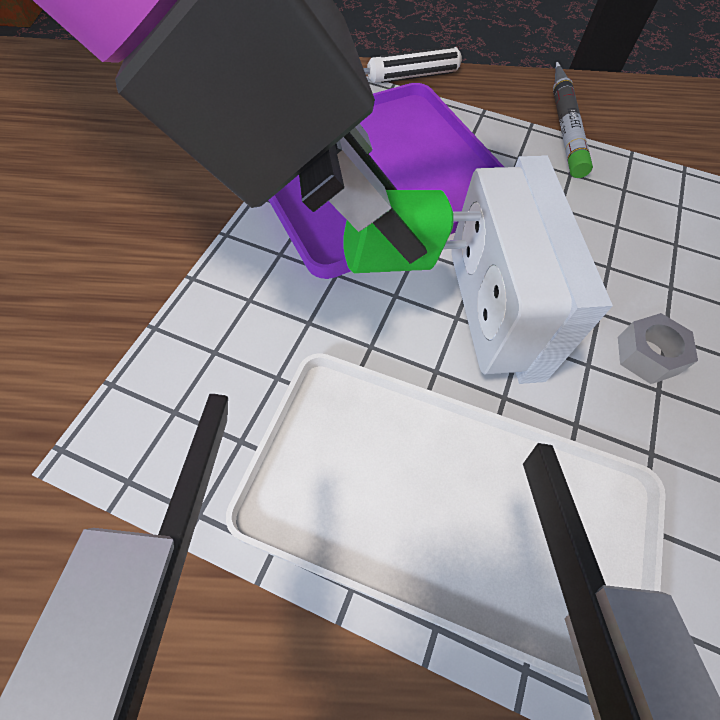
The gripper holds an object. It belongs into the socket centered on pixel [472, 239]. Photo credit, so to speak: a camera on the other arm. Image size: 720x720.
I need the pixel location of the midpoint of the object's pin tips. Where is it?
[472, 230]
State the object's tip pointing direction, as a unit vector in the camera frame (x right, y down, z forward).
[0.96, -0.09, 0.26]
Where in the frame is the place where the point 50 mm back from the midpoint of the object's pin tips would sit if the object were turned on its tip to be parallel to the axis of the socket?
[372, 235]
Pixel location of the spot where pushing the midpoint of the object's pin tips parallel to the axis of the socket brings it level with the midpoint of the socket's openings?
[482, 230]
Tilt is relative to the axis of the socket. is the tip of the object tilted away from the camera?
yes
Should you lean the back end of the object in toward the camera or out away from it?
away
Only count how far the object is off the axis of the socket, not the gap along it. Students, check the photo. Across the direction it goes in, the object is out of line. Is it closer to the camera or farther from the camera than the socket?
Closer
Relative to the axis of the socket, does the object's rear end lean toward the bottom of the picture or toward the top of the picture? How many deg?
Up, 1°
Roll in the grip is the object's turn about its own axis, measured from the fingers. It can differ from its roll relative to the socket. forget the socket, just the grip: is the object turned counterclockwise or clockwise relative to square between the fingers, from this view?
clockwise
